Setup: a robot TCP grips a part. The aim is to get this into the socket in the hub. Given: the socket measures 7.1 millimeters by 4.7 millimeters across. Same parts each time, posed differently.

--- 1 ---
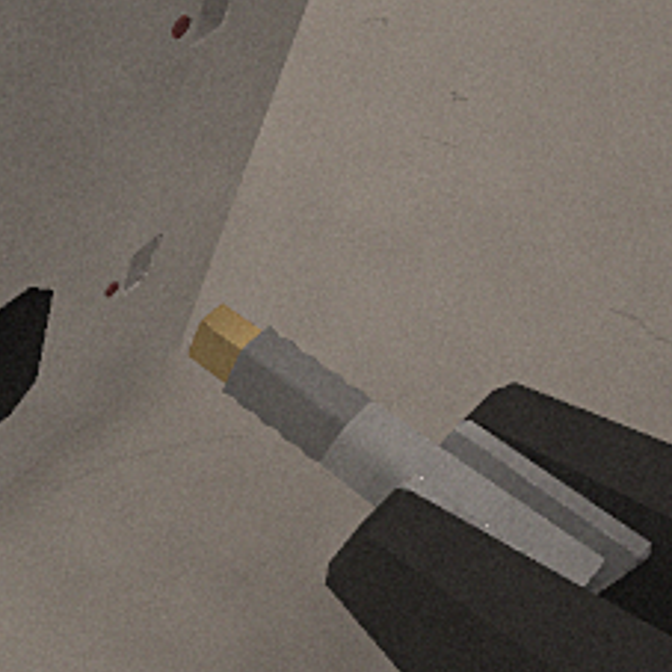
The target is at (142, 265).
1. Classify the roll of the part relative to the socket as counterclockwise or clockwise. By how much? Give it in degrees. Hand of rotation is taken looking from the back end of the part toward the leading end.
0°
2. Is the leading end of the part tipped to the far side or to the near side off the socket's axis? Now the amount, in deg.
0°
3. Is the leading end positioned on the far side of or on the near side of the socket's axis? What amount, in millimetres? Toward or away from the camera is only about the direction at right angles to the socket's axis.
near side, 3.2 mm
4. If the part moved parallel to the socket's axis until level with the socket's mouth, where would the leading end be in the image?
(125, 271)
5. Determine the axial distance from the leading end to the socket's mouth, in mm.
11.4 mm

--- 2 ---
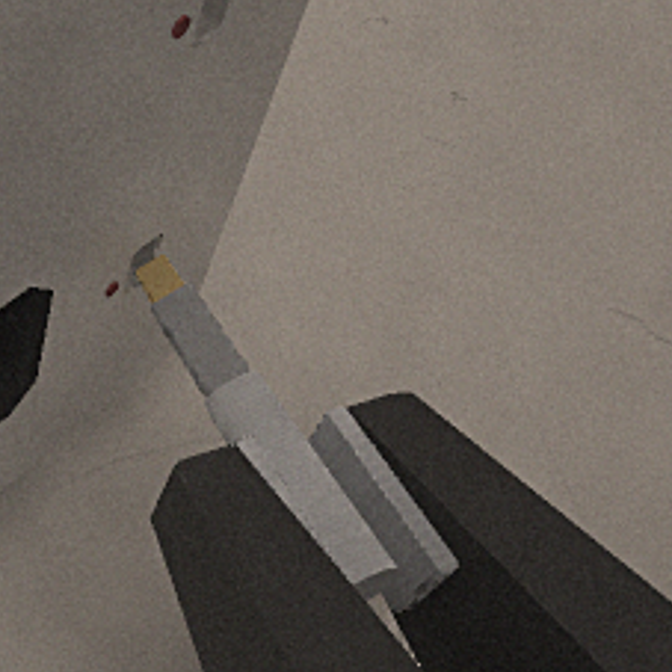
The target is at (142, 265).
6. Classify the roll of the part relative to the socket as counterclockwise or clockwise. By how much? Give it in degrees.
counterclockwise, 28°
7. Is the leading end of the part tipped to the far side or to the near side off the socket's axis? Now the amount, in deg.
far side, 14°
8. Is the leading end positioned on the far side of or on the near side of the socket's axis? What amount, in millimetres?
near side, 0.2 mm
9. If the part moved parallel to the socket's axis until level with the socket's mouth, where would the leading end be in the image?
(141, 265)
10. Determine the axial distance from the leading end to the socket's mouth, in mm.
2.0 mm

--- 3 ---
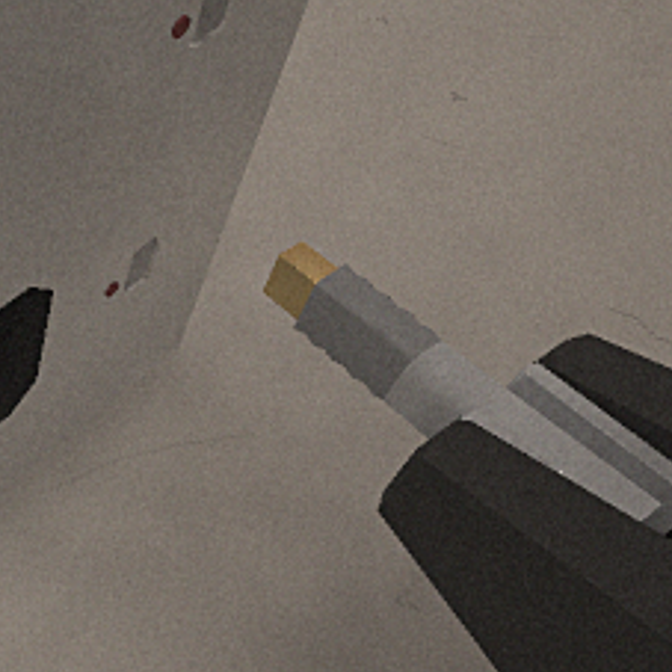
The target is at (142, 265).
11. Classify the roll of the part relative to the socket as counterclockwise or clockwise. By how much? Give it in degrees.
0°
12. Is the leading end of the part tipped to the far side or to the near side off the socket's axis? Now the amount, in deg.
far side, 5°
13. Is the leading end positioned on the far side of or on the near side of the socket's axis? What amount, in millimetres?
far side, 4.4 mm
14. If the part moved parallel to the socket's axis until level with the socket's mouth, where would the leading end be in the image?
(198, 210)
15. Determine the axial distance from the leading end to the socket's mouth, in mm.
11.8 mm
